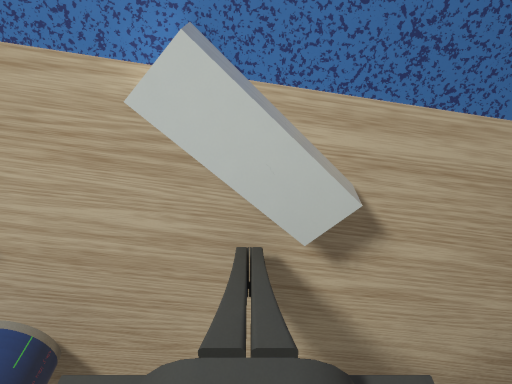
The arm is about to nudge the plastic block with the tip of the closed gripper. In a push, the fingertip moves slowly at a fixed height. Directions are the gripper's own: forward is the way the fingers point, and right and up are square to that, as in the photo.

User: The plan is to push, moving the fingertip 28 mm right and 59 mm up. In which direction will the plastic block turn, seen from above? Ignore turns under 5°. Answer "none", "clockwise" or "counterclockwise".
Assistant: counterclockwise
